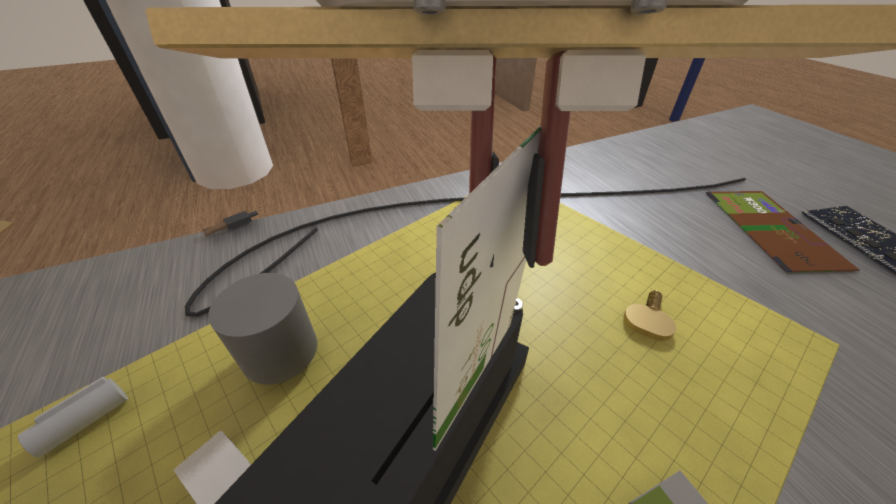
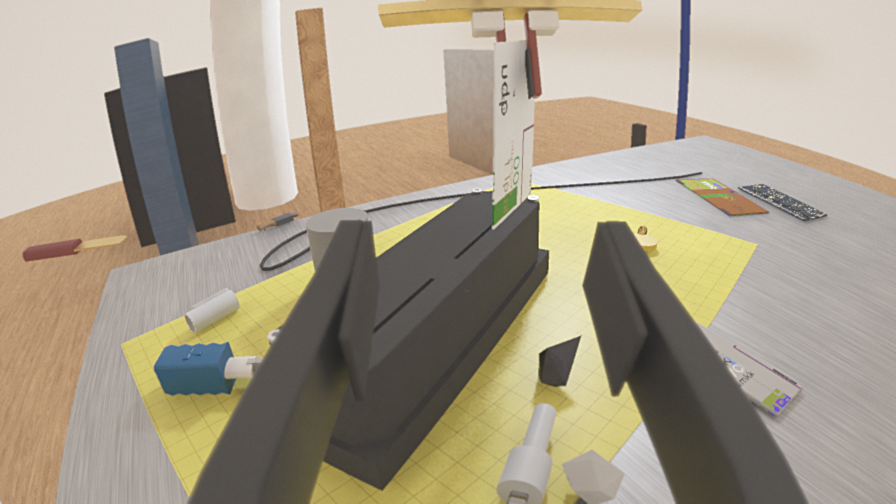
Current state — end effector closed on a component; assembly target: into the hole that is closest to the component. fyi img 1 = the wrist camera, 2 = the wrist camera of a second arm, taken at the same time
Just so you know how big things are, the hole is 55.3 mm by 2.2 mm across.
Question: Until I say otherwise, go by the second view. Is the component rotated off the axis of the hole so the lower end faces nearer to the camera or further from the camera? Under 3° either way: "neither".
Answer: neither

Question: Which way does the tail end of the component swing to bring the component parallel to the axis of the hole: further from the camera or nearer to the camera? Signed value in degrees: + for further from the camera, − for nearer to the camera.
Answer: 1

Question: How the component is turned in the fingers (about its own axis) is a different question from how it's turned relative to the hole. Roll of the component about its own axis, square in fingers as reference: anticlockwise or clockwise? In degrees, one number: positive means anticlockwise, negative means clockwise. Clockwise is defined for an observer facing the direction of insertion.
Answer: -30

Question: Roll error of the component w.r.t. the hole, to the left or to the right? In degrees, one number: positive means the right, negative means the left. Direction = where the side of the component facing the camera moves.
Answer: 1

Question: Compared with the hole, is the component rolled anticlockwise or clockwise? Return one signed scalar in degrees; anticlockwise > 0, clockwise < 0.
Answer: 1

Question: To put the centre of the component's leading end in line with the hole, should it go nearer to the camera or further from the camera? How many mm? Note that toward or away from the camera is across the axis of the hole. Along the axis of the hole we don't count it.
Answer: 7.6 mm nearer

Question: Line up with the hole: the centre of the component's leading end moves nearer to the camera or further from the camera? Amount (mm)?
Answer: 7.6 mm nearer

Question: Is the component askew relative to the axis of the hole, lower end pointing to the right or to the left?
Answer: Left

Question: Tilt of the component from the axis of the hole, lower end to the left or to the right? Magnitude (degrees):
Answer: 2° left

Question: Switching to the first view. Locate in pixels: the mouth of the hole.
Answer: [425, 408]

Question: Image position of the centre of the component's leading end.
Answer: [476, 379]

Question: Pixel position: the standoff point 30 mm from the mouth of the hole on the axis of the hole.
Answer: [421, 362]

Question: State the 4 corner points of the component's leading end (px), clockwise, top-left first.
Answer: [506, 327], [508, 328], [437, 447], [435, 445]

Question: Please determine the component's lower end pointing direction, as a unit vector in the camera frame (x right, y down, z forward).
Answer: [-0.03, 0.73, 0.68]

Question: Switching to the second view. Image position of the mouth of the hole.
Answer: [480, 236]

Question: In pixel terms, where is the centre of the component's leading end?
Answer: [513, 210]

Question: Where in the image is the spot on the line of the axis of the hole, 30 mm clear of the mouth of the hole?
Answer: [478, 180]

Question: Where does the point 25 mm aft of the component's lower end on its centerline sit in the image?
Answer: [514, 163]

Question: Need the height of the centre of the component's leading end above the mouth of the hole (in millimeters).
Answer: 11.2

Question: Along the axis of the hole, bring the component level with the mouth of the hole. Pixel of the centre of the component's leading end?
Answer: [513, 229]

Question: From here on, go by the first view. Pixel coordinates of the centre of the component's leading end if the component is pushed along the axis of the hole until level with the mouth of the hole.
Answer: [475, 395]
